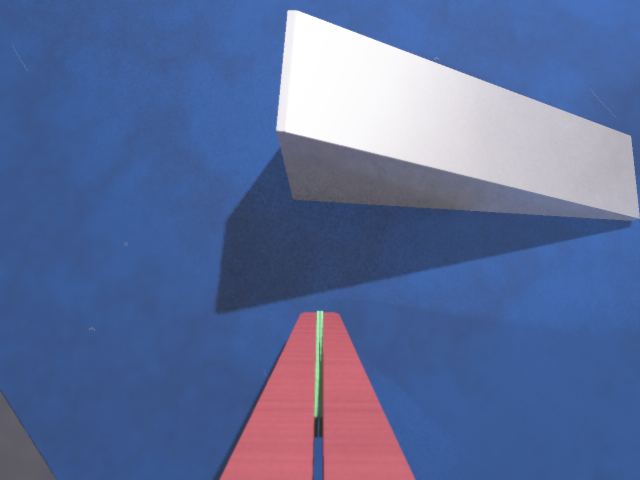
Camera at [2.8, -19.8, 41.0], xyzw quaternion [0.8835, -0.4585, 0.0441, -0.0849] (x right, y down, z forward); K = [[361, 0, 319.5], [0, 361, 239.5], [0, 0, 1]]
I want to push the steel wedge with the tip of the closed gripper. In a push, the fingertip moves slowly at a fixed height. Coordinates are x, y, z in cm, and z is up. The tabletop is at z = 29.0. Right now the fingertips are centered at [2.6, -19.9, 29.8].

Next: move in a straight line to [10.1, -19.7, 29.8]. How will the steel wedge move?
It slides along with almost no turn.

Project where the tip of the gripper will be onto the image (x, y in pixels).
[443, 128]

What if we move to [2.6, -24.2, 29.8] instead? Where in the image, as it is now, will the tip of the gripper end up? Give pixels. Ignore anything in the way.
[441, 406]

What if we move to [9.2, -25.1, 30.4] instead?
[589, 236]
